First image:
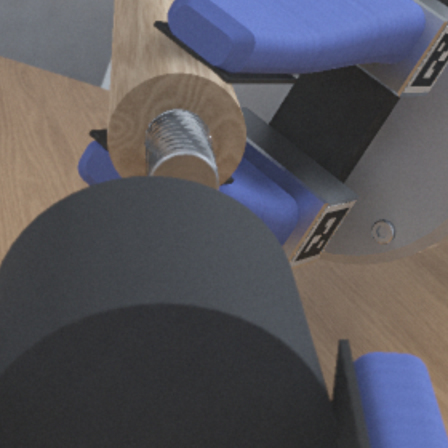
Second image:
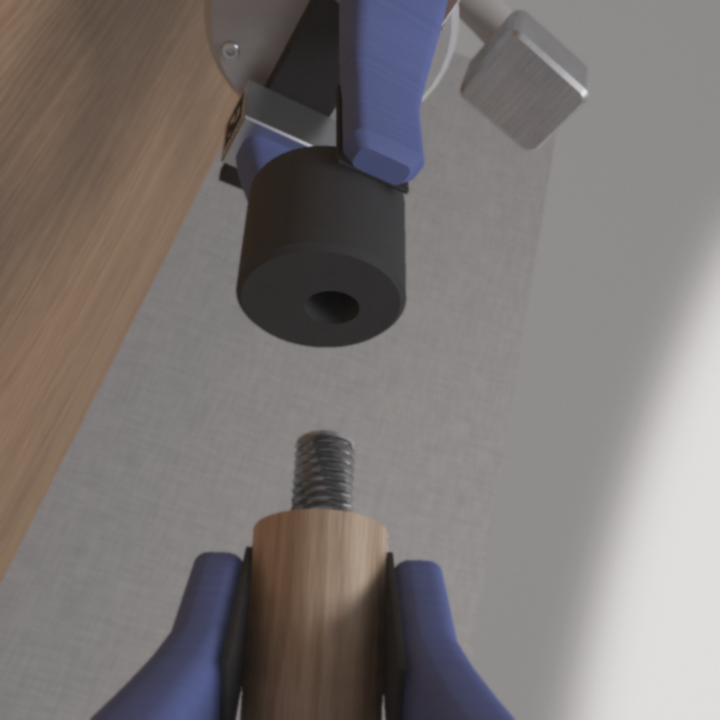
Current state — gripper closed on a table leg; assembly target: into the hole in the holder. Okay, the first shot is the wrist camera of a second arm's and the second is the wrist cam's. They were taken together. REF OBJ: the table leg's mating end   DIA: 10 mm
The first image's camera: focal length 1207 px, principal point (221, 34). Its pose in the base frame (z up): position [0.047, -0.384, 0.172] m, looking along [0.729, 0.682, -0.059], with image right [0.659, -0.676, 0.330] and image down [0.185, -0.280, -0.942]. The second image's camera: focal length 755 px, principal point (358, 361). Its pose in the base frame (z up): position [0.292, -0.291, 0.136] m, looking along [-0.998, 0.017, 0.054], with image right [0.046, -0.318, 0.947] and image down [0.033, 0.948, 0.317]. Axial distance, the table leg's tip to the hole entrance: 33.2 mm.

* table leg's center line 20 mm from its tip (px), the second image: (319, 561)
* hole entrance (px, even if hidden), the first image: (145, 289)
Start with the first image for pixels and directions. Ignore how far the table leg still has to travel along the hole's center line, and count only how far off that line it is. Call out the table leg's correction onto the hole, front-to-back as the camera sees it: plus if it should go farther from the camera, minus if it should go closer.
-4.3 mm
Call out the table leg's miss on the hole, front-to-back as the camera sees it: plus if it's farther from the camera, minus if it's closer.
+4.3 mm
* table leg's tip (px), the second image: (325, 442)
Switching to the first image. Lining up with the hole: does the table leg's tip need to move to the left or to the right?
left
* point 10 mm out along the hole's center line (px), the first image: (142, 244)
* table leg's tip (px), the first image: (184, 184)
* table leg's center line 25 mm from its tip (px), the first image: (173, 113)
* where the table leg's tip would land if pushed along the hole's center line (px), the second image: (333, 284)
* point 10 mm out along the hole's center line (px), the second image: (329, 350)
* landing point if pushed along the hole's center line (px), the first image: (203, 316)
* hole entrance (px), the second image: (332, 308)
